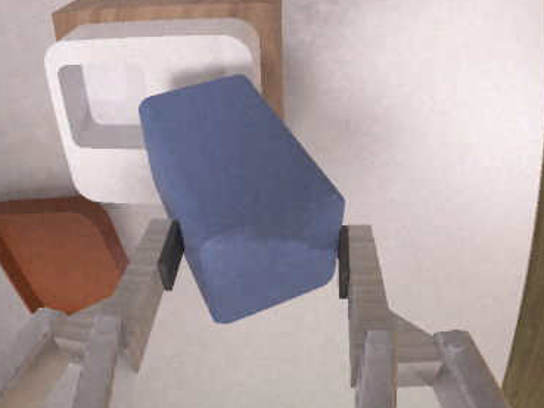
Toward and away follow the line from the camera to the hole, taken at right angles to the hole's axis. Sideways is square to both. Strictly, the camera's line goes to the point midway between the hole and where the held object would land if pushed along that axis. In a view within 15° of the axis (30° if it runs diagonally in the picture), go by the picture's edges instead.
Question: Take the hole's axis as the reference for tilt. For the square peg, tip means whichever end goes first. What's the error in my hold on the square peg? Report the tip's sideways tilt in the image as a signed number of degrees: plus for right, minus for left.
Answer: -29°
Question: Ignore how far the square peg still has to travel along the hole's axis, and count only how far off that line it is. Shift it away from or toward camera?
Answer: Away
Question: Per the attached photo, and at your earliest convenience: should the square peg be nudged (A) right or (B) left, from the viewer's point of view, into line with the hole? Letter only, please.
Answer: B
